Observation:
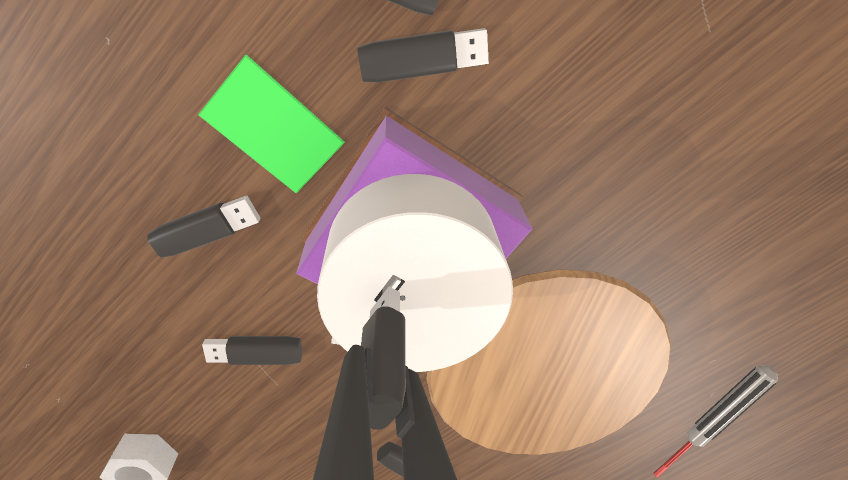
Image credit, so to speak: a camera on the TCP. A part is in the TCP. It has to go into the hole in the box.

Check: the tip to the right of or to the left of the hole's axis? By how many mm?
left, 1.4 mm
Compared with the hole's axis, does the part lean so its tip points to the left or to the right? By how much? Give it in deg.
right, 1 deg
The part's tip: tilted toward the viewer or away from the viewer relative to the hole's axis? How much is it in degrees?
0 deg
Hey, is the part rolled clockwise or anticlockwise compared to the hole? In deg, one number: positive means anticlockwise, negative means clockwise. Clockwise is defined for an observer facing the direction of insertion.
0
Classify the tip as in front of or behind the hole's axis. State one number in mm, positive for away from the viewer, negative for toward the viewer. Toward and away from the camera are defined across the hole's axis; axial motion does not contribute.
2.7
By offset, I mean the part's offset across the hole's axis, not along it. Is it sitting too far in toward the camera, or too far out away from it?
Too far out away from it
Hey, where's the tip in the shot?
[385, 301]
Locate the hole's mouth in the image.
[389, 290]
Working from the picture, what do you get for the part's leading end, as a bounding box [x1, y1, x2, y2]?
[369, 285, 400, 316]
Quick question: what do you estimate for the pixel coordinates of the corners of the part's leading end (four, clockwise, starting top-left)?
[388, 285], [400, 291], [381, 316], [369, 310]
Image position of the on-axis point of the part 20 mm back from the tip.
[382, 340]
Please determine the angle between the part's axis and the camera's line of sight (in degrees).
36 deg
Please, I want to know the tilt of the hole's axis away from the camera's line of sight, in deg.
35 deg
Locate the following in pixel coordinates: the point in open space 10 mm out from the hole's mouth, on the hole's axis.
[389, 309]
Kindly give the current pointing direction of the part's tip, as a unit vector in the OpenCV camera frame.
[-0.01, -0.49, 0.87]
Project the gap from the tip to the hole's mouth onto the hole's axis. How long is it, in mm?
2.2 mm
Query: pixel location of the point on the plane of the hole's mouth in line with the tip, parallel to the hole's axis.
[385, 297]
